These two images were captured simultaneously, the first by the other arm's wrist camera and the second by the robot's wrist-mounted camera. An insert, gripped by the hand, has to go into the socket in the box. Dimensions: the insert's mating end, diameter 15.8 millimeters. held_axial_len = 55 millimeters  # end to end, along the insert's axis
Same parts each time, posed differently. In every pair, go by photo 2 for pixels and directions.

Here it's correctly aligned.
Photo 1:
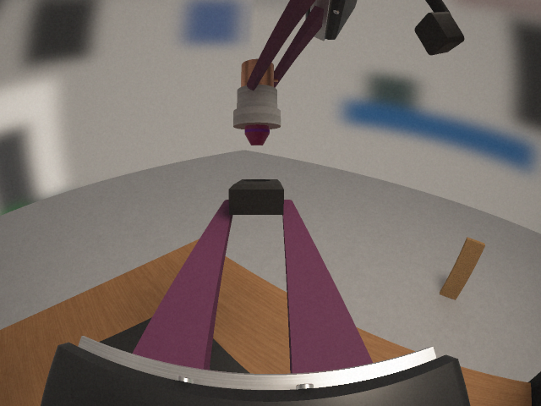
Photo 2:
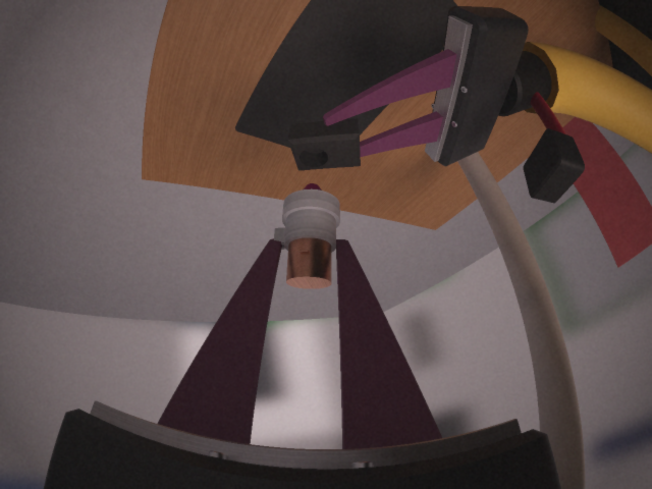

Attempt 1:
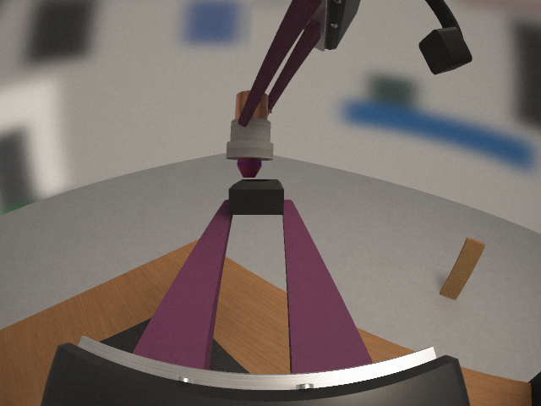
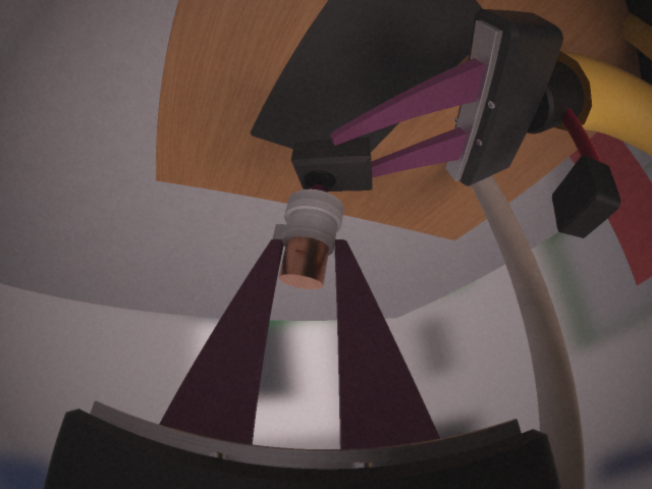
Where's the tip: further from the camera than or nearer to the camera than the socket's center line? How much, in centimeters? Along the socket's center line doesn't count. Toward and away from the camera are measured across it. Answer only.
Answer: further, 0.56 cm
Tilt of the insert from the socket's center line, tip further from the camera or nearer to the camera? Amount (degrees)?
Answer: further, 1°

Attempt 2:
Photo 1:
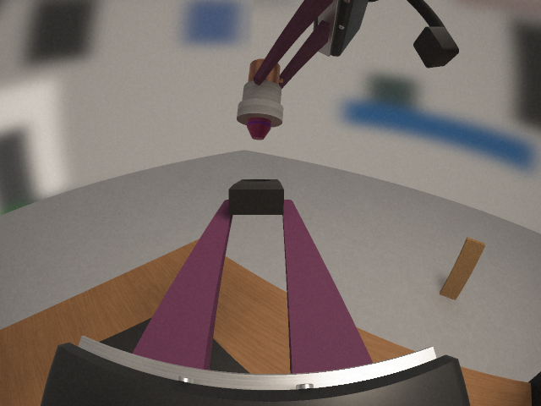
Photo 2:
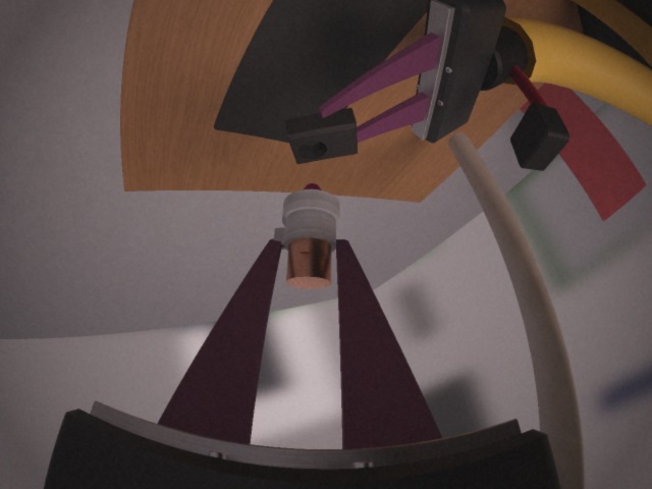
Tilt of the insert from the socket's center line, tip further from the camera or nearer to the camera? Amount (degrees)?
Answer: further, 4°
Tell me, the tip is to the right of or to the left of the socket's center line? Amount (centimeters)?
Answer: left, 0.31 cm

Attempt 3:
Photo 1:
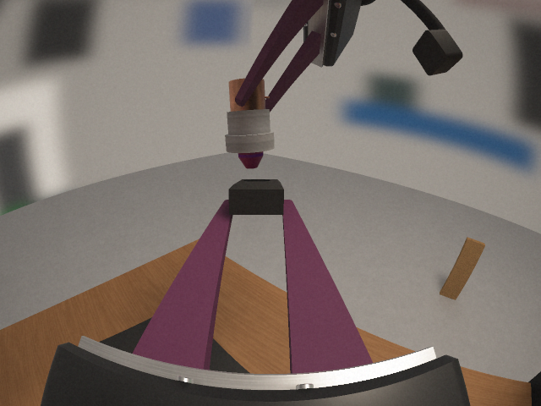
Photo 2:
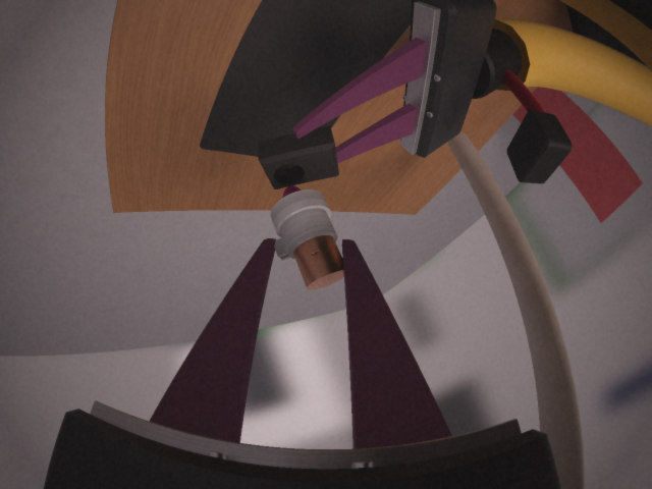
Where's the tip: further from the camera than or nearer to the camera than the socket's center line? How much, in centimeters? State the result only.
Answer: further, 0.36 cm
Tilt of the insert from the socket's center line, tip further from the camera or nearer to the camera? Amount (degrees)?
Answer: 0°
